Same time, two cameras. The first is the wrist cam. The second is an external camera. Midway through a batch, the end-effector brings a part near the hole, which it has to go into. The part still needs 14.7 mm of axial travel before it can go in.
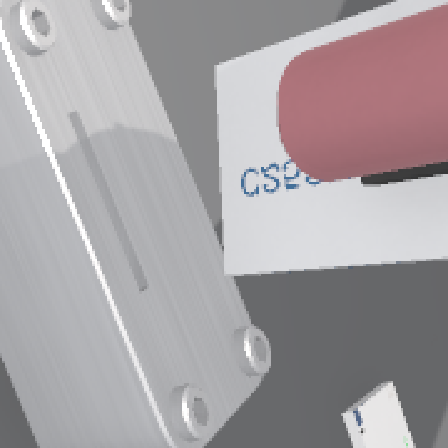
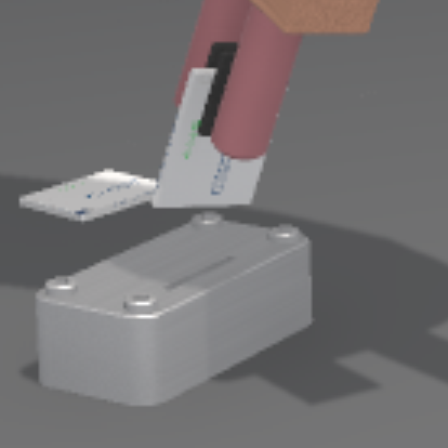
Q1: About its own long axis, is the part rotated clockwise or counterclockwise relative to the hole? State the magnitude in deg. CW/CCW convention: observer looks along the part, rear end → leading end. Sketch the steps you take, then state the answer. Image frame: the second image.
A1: Across its leading end, its midline runs from (152, 206) to (247, 202)
Matched to the hole, that would run from (167, 217) to (233, 191)
So it's rolled about 22° clockwise
So: Clockwise, 22°

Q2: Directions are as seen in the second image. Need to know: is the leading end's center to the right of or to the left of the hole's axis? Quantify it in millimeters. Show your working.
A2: Leading end at (200, 204), hole at (199, 273)
Gap along the axis ≈ 14.7 mm
Pushed straight in, it lands at (203, 272)
Its miss has a component of 4.2 px right
Scale that way ≈ 4.72 px/mm
Offset = 4.2 / 4.72 = 0.9 mm
So: Right, 0.9 mm

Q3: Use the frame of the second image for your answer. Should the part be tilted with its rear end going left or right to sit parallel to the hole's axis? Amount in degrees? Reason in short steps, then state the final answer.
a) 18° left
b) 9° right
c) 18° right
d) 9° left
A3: Leading end at (200, 204)
10 mm back along its center line: (213, 162)
If it were straight, that would be at (198, 157)
The difference has a component of 14.5 px right
At about 4.74 px/mm, that's 14.5 / 4.74 = 3.1 mm
Its rear end leans asin(3.1 / 10) = 18° that way, so its leading end points left
So: a

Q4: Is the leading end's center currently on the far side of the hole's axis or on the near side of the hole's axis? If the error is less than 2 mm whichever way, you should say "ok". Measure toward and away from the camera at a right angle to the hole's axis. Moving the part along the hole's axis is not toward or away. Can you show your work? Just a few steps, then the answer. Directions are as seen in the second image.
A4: The second image: leading end at (200, 204), hole at (199, 273)
The first image: leading end at (225, 170), hole at (108, 201)
Let g be the gap along the axis, d the offset away from the second image's camera, and s the offset to the right in the second image
s ≈ 0.9 mm
In the second image it looks 14.1 mm out along the axis: 0.95 g + 0.3 d = 14.1
In the first image it looks 0.7 mm across the axis (down is positive): 0.72 d + 0.69 s = 0.7
Solving: g = 14.8 mm, d = 0.1 mm
So: ok

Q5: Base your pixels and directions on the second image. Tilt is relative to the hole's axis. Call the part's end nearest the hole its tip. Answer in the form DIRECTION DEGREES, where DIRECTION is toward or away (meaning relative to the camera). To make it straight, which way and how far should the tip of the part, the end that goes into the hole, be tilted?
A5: toward 12

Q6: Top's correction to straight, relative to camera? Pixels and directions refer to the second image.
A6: 12° away from the camera.
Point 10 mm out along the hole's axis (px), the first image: (185, 176)
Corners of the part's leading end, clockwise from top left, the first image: (213, 66), (228, 67), (238, 276), (223, 275)
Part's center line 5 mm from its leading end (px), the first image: (263, 162)
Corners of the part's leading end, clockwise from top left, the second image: (150, 203), (245, 200), (249, 205), (155, 208)
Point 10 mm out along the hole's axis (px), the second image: (197, 226)
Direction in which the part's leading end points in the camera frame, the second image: [-0.27, 0.93, 0.24]
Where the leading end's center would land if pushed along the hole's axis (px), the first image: (108, 207)
